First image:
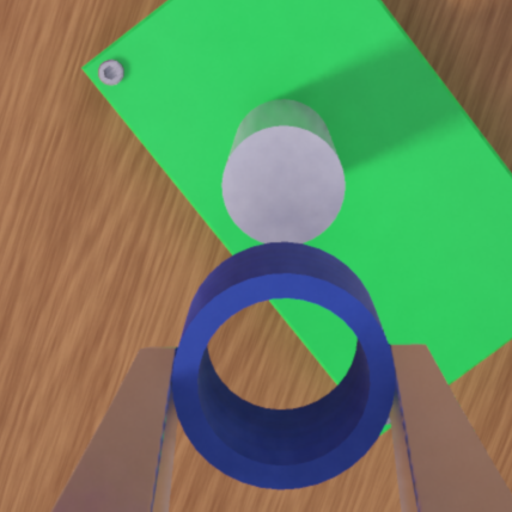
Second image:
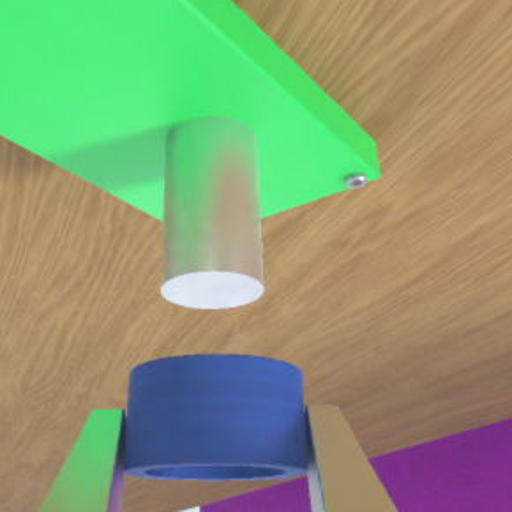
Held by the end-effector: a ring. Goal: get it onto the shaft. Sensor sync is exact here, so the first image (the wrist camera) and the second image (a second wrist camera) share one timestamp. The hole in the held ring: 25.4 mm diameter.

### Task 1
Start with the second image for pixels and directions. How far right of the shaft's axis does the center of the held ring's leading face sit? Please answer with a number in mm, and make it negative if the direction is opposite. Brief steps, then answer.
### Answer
Leading end at (215, 374), shaft at (212, 291)
Gap along the axis ≈ 24.4 mm
Pushed straight on, it lands at (214, 256)
Its miss has a component of 2.4 px right
Scale that way ≈ 4.52 px/mm
Offset = 2.4 / 4.52 = 0.5 mm
=> 0.5
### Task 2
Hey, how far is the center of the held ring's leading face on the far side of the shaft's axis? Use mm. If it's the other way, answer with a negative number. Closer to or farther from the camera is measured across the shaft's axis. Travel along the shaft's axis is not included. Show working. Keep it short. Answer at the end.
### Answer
The second image: leading end at (215, 374), shaft at (212, 291)
The first image: leading end at (282, 336), shaft at (283, 186)
Let g be the gap along the axis, d the offset away from the second image's camera, and s the offset to the right in the second image
s ≈ 0.5 mm
In the second image it looks 15.7 mm out along the axis: 0.93 g + 0.36 d = 15.7
In the first image it looks 25.1 mm out along the axis: 0.23 g - 0.97 d - 0.01 s = 25.1
Solving: g = 24.6 mm, d = -20.0 mm
=> -20.0
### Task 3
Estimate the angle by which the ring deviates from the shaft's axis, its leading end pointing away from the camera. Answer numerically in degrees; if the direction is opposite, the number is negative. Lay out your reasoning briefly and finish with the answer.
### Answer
Leading end at (215, 374)
10 mm back along its center line: (215, 429)
If it were straight, that would be at (216, 429)
The difference has a component of 0.3 px farther from the camera
At about 1.01 px/mm, that's 0.3 / 1.01 = 0.3 mm
Its tail end leans asin(0.3 / 10) = 2° that way, so its leading end points closer to the camera
=> -2
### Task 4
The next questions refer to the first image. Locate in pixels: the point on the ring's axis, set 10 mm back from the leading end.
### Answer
(283, 361)
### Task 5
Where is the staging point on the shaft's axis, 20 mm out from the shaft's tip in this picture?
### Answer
(284, 213)
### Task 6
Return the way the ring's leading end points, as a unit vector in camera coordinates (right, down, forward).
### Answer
[-0.03, -0.07, 1.00]
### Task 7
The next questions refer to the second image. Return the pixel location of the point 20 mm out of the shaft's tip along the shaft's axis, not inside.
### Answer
(213, 377)
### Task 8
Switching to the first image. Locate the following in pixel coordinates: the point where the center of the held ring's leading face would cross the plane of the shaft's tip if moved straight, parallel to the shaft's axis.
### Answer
(281, 285)
